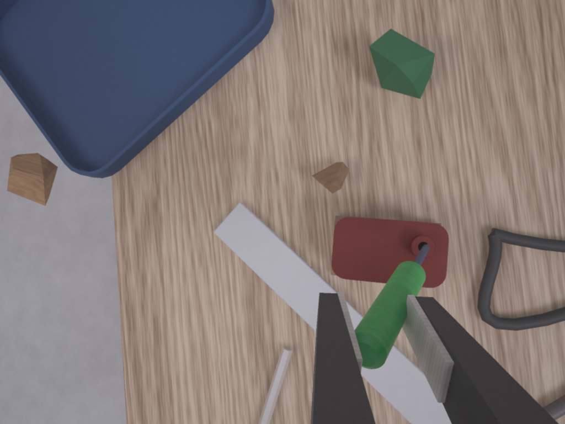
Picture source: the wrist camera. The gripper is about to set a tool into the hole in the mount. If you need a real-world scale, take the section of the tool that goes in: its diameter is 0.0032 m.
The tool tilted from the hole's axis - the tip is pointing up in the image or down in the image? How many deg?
up, 17°
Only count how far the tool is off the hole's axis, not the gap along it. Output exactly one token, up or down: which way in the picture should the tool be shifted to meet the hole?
down
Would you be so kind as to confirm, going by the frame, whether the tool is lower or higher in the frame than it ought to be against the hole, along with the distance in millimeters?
Higher, 1.4 mm
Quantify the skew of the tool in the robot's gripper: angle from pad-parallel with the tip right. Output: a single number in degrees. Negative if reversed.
29
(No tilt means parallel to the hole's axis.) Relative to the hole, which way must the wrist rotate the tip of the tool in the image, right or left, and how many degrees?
Left, 19 degrees
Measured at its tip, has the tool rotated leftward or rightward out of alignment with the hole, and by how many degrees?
Rightward, 19°
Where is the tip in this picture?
[427, 244]
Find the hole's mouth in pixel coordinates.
[423, 246]
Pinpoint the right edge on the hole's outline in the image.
[429, 246]
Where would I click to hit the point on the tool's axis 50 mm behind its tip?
[402, 287]
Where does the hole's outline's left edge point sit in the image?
[418, 246]
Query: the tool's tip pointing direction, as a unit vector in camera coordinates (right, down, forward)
[0.49, -0.26, 0.83]
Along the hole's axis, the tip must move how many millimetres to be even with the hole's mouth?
Hard to tell from nearly end-on: roughly 0 to 16 mm. A side view would settle it.
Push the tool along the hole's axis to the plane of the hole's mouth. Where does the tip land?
[423, 244]
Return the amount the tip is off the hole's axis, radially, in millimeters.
1.4 mm
